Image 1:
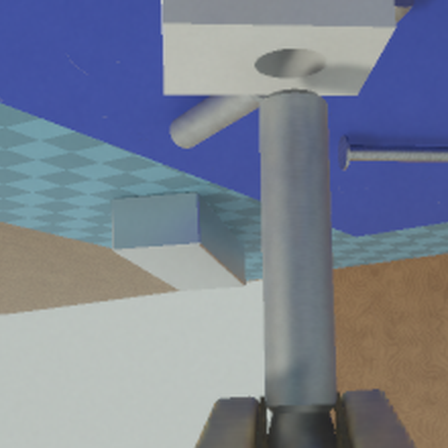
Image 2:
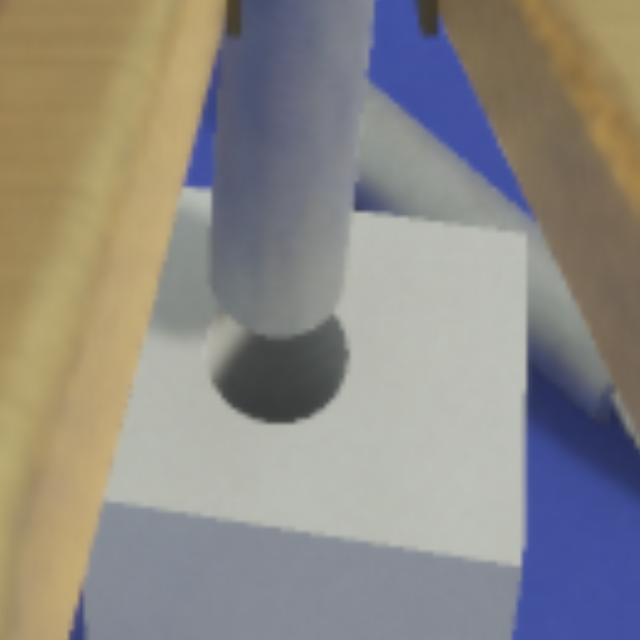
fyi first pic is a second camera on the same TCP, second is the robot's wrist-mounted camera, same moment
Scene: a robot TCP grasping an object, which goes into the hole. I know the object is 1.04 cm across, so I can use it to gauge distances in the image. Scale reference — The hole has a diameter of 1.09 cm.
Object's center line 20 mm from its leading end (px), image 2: (289, 111)
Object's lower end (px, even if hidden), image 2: (275, 278)
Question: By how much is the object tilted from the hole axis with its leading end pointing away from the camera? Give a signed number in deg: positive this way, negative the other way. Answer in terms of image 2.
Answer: 0
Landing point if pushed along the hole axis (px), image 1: (291, 72)
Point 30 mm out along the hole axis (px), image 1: (302, 261)
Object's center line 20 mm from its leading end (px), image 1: (296, 227)
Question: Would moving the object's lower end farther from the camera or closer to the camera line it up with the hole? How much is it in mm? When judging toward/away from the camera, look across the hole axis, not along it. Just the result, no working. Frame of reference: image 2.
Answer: 3.0 mm closer
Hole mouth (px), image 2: (276, 351)
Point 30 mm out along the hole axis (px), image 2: (285, 98)
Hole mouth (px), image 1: (291, 64)
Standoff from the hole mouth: 4.3 mm
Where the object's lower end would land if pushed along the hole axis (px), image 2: (274, 312)
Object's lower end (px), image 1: (293, 99)
